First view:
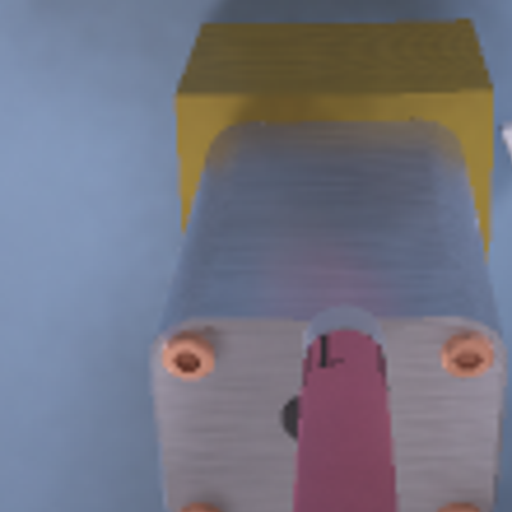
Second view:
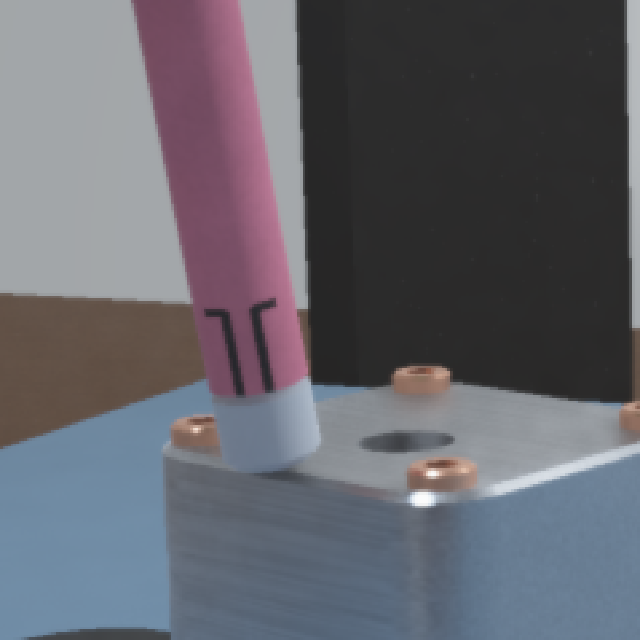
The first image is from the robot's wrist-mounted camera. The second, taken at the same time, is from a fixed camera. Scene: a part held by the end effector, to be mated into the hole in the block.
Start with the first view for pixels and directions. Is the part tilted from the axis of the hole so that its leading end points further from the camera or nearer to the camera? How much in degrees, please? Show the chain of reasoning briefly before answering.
If it were straight, the part would be seen about 35° from end-on
It's seen about 26° from end-on
Its back end leans 35 - 26 = 9° nearer to the camera, so its leading end points further from the camera
=> 9° further

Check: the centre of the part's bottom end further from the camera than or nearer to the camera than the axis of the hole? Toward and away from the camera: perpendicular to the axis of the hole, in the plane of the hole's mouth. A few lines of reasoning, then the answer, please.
The first view: leading end at (344, 335), hole at (319, 418)
The second view: leading end at (273, 458), hole at (406, 441)
Let g be the gap along the axis, d the offset away from the first view's camera, and s the offset to the right in the first view
s ≈ 2.8 mm
In the first view it looks -11.4 mm out along the axis: 0.63 g + 0.77 d - 0.01 s = -11.4
In the second view it looks -1.1 mm out along the axis: 0.97 g + 0.15 d + 0.17 s = -1.1
Solving: g = 0.8 mm, d = -15.4 mm
=> nearer

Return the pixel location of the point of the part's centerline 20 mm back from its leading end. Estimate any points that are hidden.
(344, 407)

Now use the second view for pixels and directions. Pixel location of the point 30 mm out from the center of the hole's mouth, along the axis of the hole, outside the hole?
(396, 164)

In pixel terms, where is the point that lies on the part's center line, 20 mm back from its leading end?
(238, 273)

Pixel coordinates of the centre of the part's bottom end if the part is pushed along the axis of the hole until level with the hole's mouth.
(274, 466)

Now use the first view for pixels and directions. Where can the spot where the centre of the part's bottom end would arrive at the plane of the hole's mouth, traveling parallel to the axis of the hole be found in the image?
(344, 332)
